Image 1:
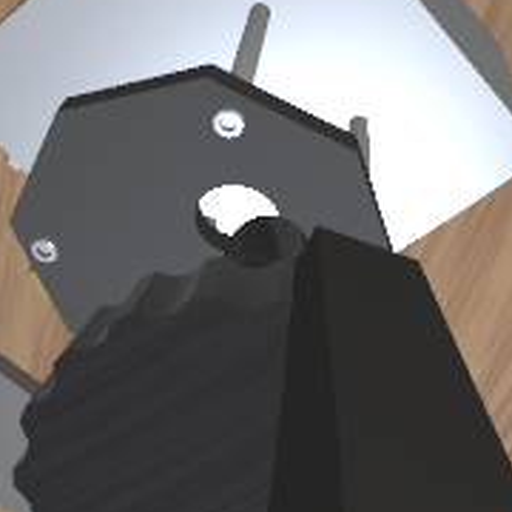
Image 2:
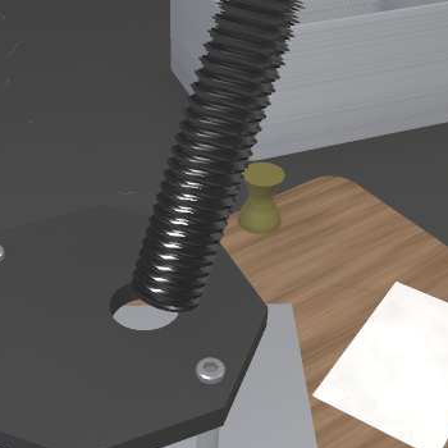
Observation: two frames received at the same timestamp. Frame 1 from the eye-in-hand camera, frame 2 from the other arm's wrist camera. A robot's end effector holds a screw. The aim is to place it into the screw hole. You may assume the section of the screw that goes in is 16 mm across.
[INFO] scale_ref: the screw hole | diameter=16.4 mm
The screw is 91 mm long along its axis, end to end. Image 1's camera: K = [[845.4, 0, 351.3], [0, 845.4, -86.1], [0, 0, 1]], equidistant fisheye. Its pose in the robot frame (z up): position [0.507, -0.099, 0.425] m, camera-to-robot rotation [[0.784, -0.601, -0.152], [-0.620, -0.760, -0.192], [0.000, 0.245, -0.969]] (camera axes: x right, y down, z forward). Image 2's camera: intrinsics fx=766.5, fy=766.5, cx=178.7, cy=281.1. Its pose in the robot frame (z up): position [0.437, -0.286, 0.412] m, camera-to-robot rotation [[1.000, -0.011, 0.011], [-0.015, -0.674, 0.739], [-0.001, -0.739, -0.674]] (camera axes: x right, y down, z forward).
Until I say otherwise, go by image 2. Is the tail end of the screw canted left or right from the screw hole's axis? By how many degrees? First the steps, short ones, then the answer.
Tip at [164, 294]
50 mm back along its center line: [239, 68]
If it were straight, that would be at [159, 82]
The difference has a component of 84.8 px right
At about 5.54 px/mm, that's 84.8 / 5.54 = 15.3 mm
Its tail end leans asin(15.3 / 50) = 18° that way, so its tip points left
Answer: Right, 18°

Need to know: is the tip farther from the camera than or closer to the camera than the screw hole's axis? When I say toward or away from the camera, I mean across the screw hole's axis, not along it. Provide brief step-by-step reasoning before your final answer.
Image 2: tip at [164, 294], screw hole at [145, 304]
Image 1: tip at [269, 254], screw hole at [236, 221]
Let g be the gap along the axis, d the offset away from image 2's camera, and s the offset to the right in image 2
s ≈ 4.2 mm
In image 2 it looks 1.9 mm out along the axis: 0.72 g + 0.69 d - 0.01 s = 1.9
In image 1 it looks 4.9 mm out along the axis: 0.59 g - 0.49 d - 0.65 s = 4.9
Solving: g = 8.2 mm, d = -5.7 mm
Answer: Closer

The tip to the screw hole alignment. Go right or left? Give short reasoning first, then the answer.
Tip at [164, 294], screw hole at [145, 304]
Gap along the axis ≈ 8.3 mm
Pushed straight in, it lands at [164, 321]
Its miss has a component of 18.7 px right
Scale that way ≈ 4.44 px/mm
Offset = 18.7 / 4.44 = 4.2 mm
Answer: Left

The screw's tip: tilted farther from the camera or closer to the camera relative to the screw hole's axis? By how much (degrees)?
Closer, 16°
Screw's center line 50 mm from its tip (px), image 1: [258, 345]
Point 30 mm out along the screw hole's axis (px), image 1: [215, 323]
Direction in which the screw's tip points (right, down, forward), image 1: [-0.07, 0.16, 0.99]
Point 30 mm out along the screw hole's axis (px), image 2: [140, 197]
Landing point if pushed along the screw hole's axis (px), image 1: [272, 229]
